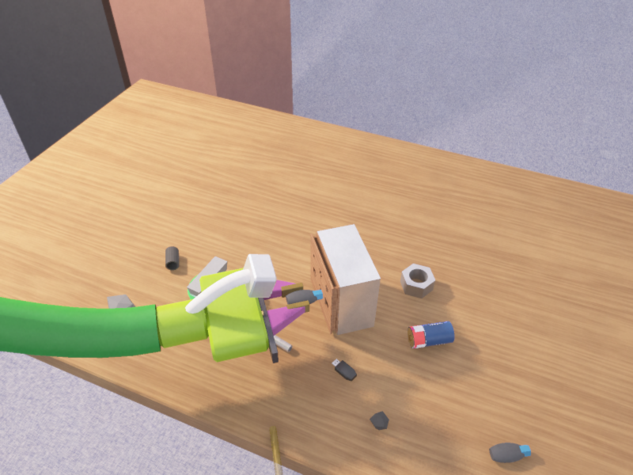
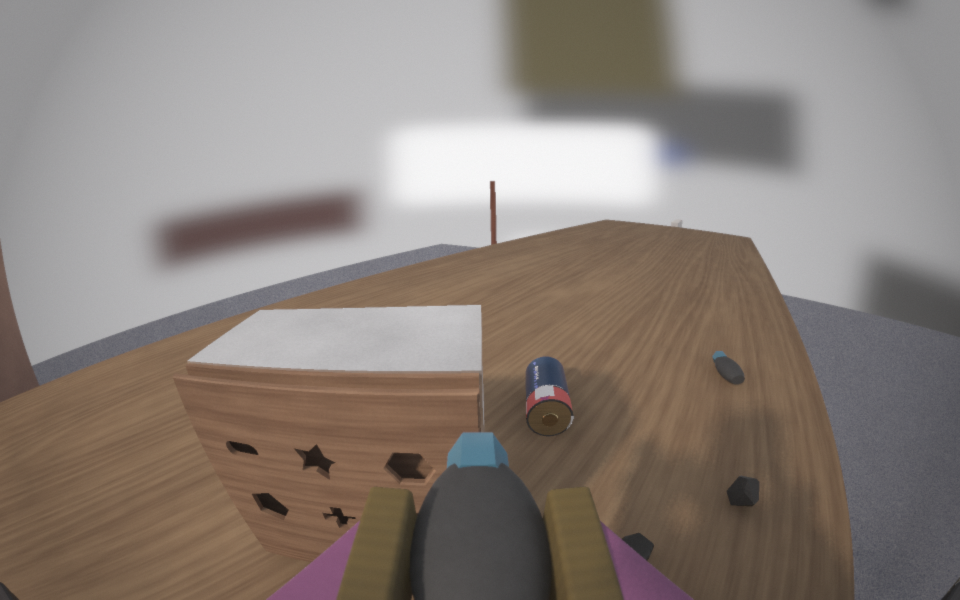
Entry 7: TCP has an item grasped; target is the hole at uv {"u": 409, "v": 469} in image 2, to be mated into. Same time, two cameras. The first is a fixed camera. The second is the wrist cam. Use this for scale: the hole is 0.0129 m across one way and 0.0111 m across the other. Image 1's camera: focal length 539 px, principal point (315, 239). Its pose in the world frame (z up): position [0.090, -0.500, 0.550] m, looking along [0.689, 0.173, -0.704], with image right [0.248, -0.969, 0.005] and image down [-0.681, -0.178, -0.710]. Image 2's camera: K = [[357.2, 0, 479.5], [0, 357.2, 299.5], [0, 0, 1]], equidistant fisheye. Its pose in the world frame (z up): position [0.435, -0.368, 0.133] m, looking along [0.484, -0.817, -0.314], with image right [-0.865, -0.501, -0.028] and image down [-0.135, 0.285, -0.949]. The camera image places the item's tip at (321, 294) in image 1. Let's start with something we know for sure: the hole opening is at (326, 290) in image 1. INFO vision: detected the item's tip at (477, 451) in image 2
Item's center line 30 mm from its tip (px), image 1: (295, 299)
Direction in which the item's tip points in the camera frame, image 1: [0.95, -0.15, 0.27]
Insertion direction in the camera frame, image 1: [0.96, -0.19, 0.20]
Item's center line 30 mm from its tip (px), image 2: (481, 580)
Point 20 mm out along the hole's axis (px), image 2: (395, 531)
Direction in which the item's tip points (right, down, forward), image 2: [-0.02, -0.24, 0.97]
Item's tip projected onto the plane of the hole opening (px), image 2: (477, 416)
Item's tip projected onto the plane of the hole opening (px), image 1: (331, 292)
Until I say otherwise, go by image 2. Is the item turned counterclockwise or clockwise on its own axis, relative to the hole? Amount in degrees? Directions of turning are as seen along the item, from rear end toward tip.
Clockwise, 1.6 degrees
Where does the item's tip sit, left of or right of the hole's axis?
Right
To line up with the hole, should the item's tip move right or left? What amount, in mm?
Left, 14.5 mm
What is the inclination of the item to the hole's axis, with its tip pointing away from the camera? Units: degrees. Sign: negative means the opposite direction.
4.7
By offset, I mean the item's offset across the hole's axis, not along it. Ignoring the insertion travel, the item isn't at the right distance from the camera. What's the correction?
Move it farther from the camera.
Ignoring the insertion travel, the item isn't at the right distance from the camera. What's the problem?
It's too close to the camera.
